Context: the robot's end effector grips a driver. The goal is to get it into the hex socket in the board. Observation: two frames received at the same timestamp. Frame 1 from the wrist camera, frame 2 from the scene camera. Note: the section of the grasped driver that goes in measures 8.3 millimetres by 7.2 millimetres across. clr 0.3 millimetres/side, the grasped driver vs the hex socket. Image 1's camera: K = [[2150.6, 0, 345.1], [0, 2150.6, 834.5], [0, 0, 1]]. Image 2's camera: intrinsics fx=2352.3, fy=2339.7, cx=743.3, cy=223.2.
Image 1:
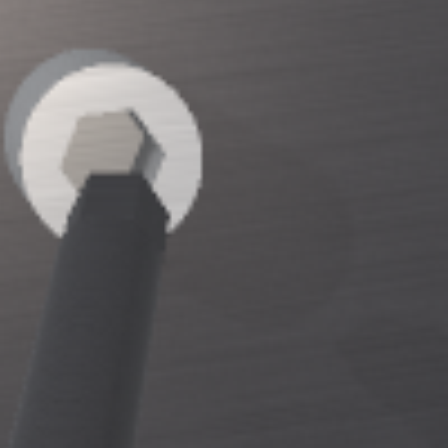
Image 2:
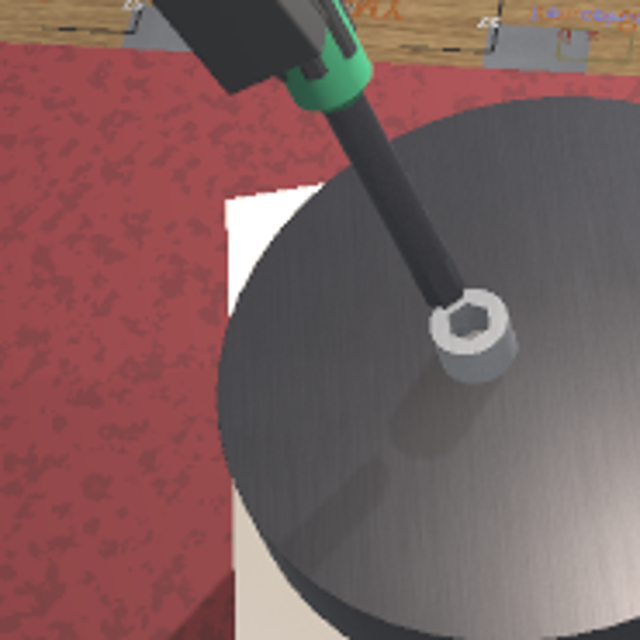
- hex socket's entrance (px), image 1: [112, 161]
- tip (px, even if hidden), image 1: [119, 212]
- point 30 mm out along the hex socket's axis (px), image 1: [183, 230]
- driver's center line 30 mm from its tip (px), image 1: [84, 386]
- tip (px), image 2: [447, 296]
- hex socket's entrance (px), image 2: [468, 321]
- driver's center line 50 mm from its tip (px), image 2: [342, 100]
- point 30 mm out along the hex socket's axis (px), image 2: [440, 234]
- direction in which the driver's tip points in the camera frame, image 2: [0.30, 0.73, 0.61]
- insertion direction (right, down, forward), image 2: [0.08, 0.57, 0.81]
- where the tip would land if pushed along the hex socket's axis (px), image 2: [455, 318]
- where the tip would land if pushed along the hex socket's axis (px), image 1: [103, 195]
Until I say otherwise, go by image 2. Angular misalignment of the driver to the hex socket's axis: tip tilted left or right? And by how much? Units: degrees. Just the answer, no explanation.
right, 8°
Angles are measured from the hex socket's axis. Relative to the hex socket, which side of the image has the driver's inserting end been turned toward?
Right
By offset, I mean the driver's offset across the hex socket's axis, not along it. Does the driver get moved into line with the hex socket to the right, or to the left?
right
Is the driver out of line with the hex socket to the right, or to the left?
left
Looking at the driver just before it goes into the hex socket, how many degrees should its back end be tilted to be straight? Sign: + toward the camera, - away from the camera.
+18°
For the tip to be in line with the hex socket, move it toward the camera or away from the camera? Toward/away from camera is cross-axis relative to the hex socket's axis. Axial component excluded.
toward
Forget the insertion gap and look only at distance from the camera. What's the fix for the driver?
Move it toward the camera.
